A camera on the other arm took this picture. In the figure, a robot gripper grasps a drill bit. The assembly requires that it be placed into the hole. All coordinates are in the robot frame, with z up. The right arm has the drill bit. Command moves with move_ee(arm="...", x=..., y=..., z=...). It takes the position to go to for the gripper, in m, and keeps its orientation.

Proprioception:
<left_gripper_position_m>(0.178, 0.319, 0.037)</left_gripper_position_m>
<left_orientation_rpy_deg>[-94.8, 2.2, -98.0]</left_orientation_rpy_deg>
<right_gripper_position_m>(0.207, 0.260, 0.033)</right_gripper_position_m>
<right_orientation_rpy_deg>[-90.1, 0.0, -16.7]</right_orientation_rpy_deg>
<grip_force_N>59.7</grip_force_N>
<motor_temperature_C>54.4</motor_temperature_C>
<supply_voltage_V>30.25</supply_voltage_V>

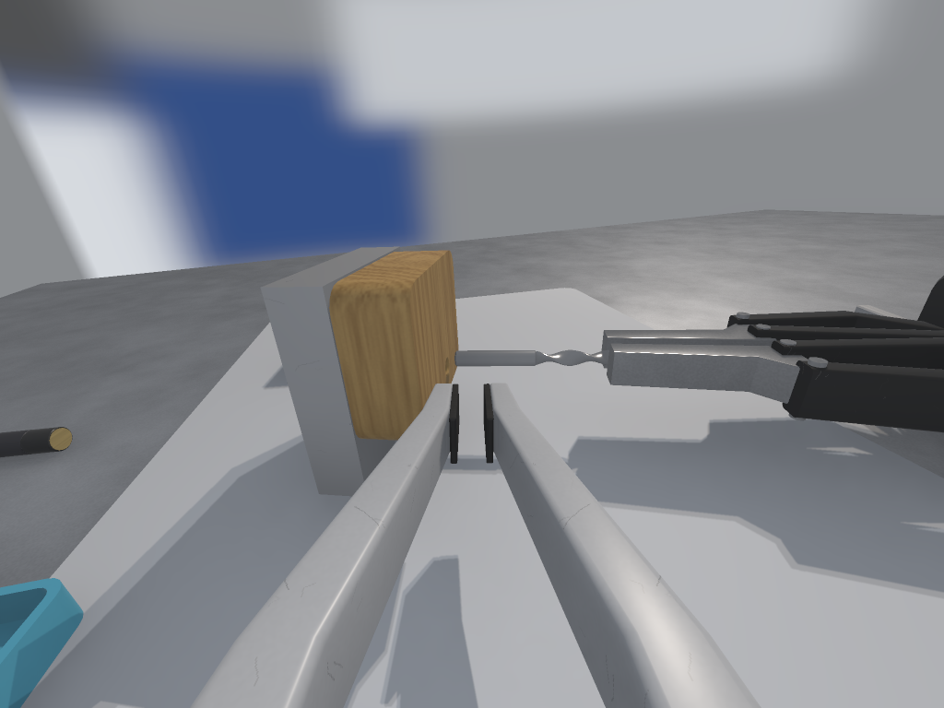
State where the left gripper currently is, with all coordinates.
(0.178, 0.319, 0.037)
